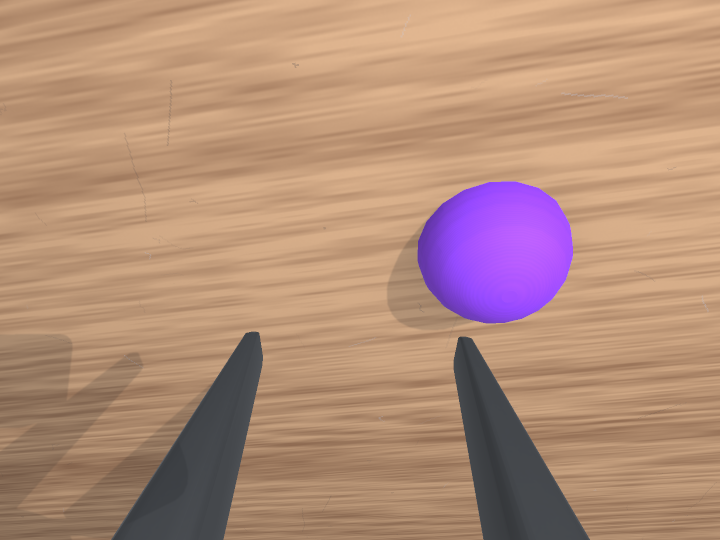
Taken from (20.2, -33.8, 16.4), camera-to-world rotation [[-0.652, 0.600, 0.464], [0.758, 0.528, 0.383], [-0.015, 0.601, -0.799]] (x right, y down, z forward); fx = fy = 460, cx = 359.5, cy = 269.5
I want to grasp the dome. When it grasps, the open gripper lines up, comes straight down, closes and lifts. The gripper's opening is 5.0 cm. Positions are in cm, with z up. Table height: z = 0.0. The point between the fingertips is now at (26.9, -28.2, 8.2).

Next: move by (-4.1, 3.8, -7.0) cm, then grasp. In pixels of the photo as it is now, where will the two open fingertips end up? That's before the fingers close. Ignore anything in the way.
(444, 195) and (580, 198)

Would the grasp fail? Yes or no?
Yes
